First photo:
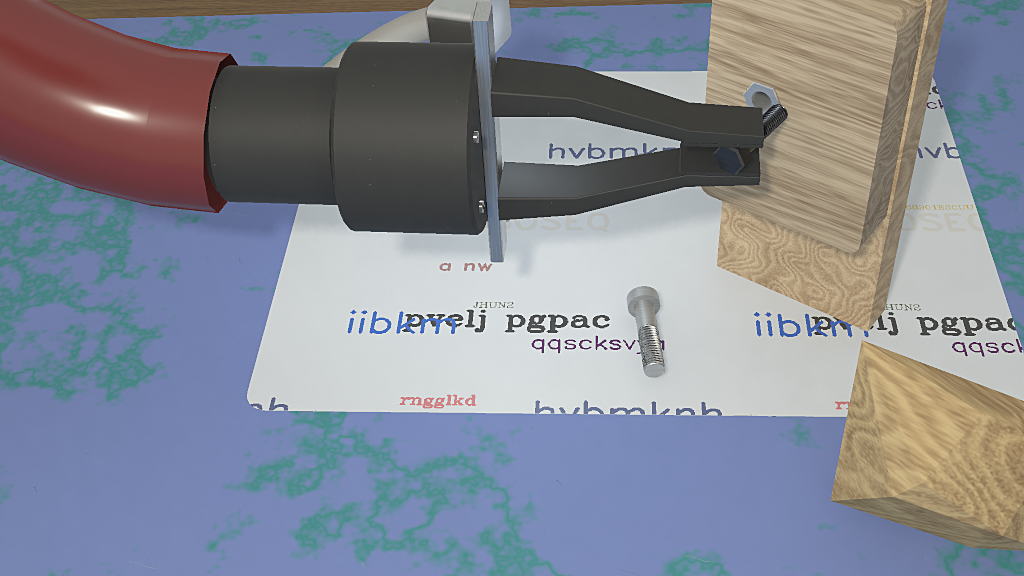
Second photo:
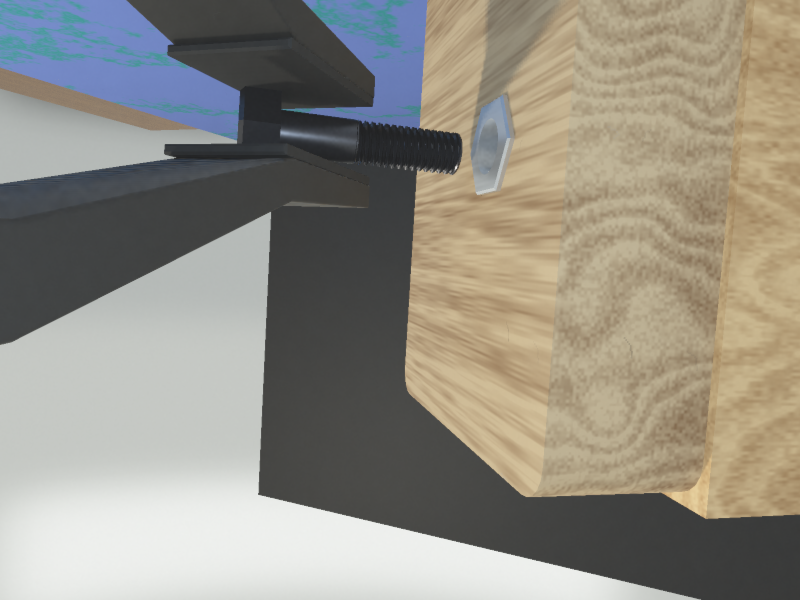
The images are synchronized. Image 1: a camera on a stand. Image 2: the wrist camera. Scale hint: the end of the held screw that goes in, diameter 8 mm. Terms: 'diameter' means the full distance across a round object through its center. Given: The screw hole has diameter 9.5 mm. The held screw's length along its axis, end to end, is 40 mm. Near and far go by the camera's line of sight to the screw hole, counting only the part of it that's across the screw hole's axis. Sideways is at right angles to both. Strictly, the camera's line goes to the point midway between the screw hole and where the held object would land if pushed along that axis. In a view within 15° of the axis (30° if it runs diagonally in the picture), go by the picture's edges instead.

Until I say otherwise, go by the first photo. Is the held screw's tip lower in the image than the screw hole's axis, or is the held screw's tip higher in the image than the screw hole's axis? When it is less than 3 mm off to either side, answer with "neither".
Lower

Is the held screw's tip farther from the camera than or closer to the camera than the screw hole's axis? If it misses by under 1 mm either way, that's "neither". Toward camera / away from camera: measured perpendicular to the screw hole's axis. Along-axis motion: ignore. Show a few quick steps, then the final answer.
The first photo: tip at (779, 111), screw hole at (761, 101)
The second photo: tip at (455, 154), screw hole at (487, 146)
Let g be the gap along the axis, d the offset away from the first photo's camera, and s the offset downward in the first photo
s ≈ 8.3 mm
In the first photo it looks -2.4 mm out along the axis: 0.67 g + 0.74 d - 0.01 s = -2.4
In the second photo it looks 5.7 mm out along the axis: 0.94 g - 0.13 d + 0.32 s = 5.7
Solving: g = 2.5 mm, d = -5.4 mm
Answer: Closer

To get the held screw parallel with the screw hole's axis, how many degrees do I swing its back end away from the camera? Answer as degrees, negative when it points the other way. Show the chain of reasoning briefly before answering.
Tip at (779, 111)
30 mm back along its center line: (740, 148)
If it were straight, that would be at (742, 148)
The difference has a component of 1.5 px farther from the camera
At about 1.84 px/mm, that's 1.5 / 1.84 = 0.8 mm
Its back end leans asin(0.8 / 30) = 2° that way, so its tip points closer to the camera
Answer: -2
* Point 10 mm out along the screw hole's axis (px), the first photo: (749, 113)
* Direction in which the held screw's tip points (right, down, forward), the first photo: [0.62, -0.55, 0.55]
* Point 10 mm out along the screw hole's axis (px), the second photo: (431, 140)
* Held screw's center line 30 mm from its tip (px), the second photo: (294, 134)
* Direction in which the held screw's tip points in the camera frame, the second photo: [0.96, 0.05, 0.26]
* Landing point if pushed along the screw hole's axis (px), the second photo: (468, 155)
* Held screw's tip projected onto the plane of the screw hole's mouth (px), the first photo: (782, 108)

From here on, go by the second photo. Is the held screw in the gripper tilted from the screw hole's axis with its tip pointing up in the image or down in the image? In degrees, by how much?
Down, 1 deg
